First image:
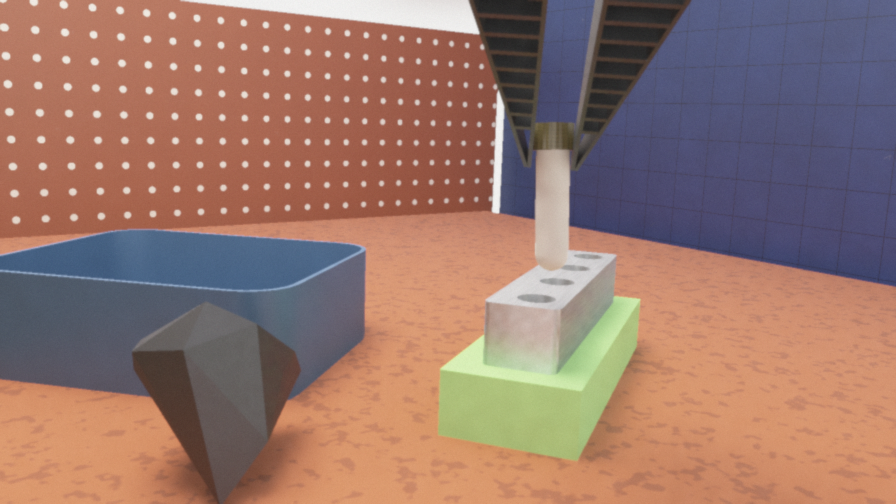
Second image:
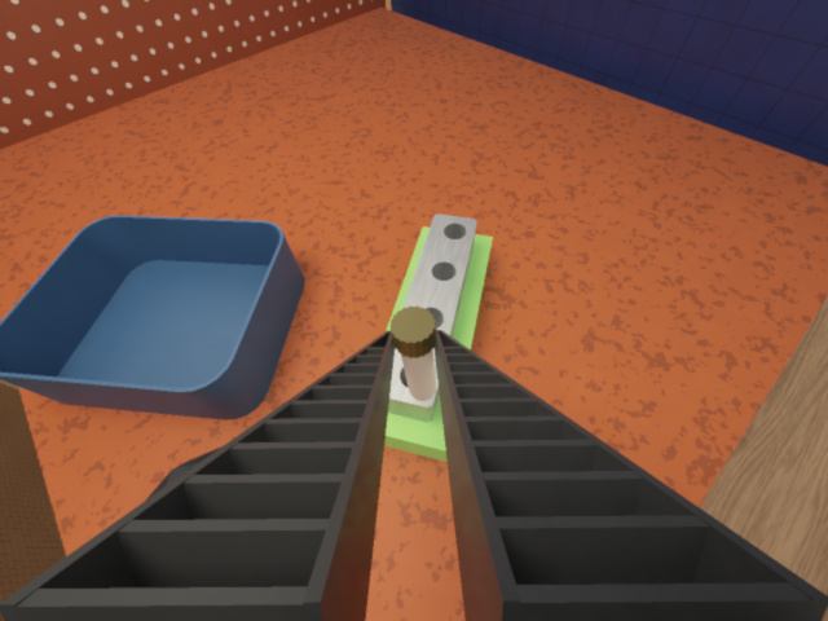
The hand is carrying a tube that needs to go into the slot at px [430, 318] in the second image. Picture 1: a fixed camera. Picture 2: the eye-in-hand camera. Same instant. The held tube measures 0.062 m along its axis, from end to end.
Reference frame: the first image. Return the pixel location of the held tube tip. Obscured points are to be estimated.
[551, 270]
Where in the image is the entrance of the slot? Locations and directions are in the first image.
[557, 281]
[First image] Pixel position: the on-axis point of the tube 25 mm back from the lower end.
[552, 211]
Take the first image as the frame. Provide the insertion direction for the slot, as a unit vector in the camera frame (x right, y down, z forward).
[-0.03, 0.98, 0.17]
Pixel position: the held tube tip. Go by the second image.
[423, 392]
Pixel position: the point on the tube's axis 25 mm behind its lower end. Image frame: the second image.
[419, 369]
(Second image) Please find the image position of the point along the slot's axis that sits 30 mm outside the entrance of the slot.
[430, 290]
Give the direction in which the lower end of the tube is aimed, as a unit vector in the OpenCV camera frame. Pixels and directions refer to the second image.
[0.09, 0.59, 0.80]
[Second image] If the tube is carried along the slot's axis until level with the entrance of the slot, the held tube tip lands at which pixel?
[424, 403]
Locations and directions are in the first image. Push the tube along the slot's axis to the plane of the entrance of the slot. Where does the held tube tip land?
[549, 308]
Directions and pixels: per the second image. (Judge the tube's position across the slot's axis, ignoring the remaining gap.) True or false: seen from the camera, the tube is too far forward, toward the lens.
True
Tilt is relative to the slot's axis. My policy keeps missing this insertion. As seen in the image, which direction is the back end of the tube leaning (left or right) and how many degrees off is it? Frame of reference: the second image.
Left, 2.3 degrees
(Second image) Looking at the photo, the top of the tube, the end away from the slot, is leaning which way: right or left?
left
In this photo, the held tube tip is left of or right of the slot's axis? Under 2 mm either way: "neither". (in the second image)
left
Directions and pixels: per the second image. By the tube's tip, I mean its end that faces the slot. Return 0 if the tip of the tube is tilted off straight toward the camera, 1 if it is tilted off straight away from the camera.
0
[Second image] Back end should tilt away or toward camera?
toward
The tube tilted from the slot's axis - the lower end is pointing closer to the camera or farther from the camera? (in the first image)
closer
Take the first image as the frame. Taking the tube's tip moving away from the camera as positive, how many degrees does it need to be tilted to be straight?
3.7°
